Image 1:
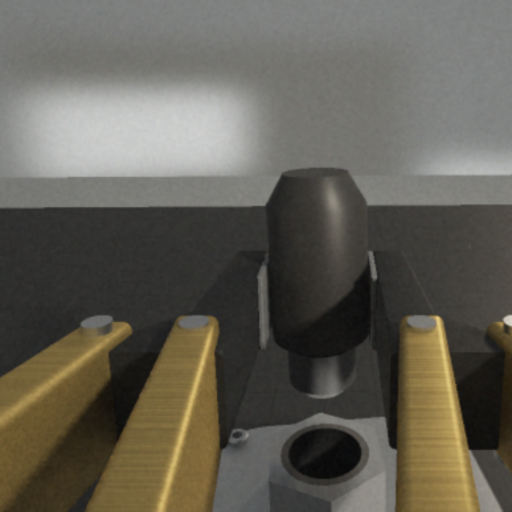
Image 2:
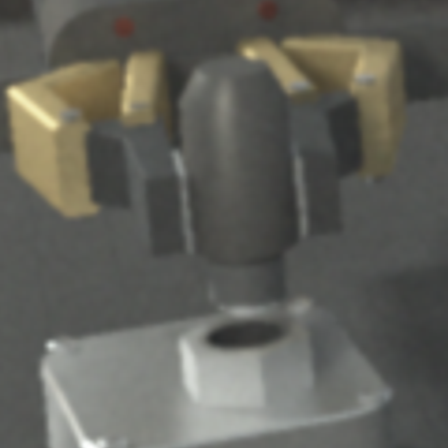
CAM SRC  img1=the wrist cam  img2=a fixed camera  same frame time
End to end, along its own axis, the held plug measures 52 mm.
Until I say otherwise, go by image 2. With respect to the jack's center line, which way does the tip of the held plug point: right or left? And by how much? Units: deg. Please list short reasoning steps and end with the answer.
Tip at (249, 305)
50 mm back along its center line: (233, 77)
If it were straight, that would be at (227, 77)
The difference has a component of 5.5 px right
At about 4.86 px/mm, that's 5.5 / 4.86 = 1.1 mm
Its rear end leans asin(1.1 / 50) = 1° that way, so its tip points left
Final answer: Left, 1°
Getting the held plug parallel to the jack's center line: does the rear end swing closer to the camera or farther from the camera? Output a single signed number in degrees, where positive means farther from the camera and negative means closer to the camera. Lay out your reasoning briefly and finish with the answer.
If it were straight, the held plug would be seen about 71° from end-on
It's seen about 70° from end-on
Its rear end leans 71 - 70 = 1° closer to the camera, so its tip points farther from the camera
Final answer: 1
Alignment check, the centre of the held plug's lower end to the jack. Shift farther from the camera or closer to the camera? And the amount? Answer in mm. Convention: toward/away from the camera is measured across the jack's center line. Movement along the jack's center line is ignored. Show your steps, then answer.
Image 2: tip at (249, 305), jack at (244, 335)
Image 1: tip at (323, 384), jack at (325, 452)
Let g be the gap along the axis, d the offset away from image 2's camera, and s the offset to the right in image 2
s ≈ 1.5 mm
In image 2 it looks 6.0 mm out along the axis: 0.94 g + 0.34 d = 6.0
In image 1 it looks 14.7 mm out along the axis: 0.78 g - 0.62 d + 0.07 s = 14.7
Solving: g = 10.2 mm, d = -10.7 mm
Final answer: Farther, 10.7 mm
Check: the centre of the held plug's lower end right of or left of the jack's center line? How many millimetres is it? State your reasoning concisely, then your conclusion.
Tip at (249, 305), jack at (244, 335)
Gap along the axis ≈ 10.2 mm
Pushed straight in, it lands at (253, 351)
Its miss has a component of 7.1 px right
Scale that way ≈ 4.73 px/mm
Offset = 7.1 / 4.73 = 1.5 mm
Final answer: Right, 1.5 mm
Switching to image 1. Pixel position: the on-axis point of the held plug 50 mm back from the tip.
(315, 182)
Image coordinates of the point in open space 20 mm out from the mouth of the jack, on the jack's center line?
(324, 372)
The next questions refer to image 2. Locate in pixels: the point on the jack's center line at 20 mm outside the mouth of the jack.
(236, 246)
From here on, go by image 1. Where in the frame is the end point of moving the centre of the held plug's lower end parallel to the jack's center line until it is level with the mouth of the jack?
(323, 422)
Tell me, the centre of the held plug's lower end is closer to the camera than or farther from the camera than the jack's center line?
Farther
